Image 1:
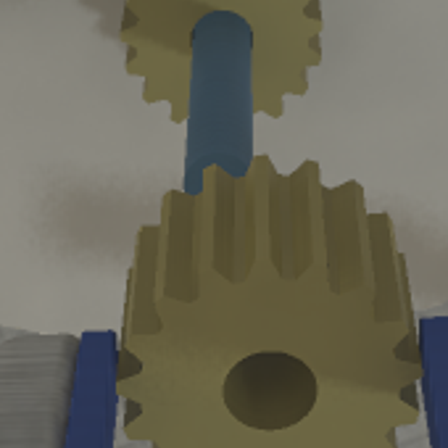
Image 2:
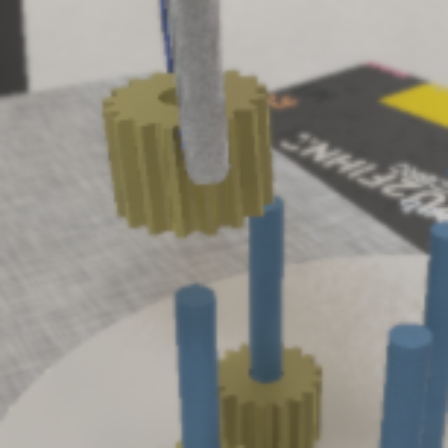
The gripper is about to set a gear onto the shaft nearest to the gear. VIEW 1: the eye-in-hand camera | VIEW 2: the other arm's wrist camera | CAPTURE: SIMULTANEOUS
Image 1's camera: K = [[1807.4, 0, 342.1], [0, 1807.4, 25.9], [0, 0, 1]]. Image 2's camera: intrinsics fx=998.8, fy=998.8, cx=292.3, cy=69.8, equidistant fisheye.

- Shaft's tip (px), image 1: [218, 185]
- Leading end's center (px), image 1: [267, 277]
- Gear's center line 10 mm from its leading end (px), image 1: [269, 355]
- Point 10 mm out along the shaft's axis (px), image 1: [217, 240]
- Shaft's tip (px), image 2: [194, 295]
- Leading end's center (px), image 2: [195, 199]
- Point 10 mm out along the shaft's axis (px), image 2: [192, 231]
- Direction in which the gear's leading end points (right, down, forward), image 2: [0.06, 0.94, 0.34]
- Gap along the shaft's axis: 16.7 mm
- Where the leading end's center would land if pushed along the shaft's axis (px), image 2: [198, 310]
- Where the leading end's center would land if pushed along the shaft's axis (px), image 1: [264, 181]
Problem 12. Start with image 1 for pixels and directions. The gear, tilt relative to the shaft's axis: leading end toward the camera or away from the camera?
Toward
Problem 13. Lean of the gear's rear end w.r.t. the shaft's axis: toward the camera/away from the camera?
Away
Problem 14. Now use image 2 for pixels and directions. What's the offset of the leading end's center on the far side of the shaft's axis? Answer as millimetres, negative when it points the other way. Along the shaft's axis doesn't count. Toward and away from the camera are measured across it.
-3.7
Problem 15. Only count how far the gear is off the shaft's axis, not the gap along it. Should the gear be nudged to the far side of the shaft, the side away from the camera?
Yes
